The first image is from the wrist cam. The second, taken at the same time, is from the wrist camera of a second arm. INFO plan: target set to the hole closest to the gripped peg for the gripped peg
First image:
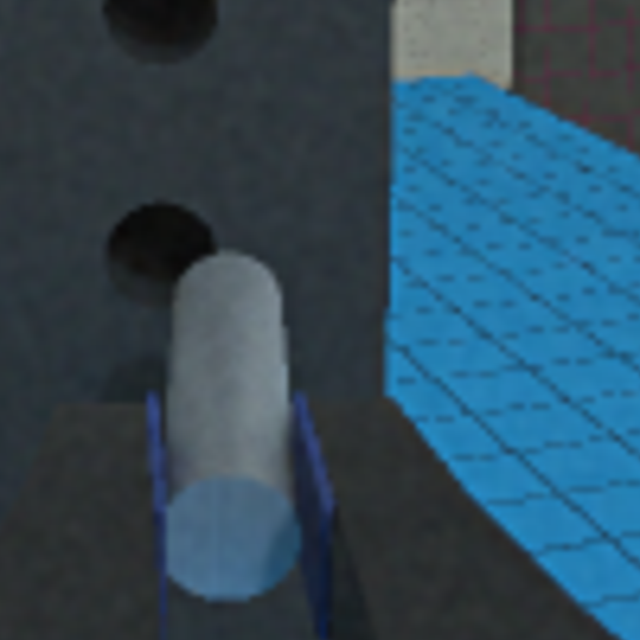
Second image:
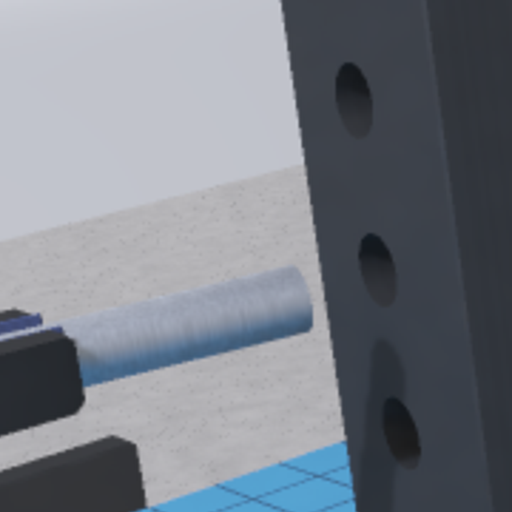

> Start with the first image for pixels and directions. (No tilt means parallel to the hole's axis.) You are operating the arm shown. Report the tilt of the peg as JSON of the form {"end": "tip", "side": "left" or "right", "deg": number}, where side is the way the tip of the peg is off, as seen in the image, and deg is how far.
{"end": "tip", "side": "right", "deg": 4}
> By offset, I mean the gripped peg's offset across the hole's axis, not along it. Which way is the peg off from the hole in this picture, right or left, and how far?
Right, 4.5 mm
